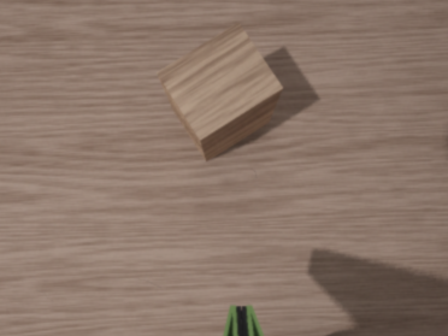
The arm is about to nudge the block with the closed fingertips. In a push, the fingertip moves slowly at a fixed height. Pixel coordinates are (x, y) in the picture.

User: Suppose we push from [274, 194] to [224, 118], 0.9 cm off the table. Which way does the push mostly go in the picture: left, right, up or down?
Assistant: up

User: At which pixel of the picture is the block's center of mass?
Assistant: [220, 100]

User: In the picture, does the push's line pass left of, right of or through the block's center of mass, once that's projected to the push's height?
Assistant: Through it

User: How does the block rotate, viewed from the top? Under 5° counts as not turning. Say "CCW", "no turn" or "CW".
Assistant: no turn
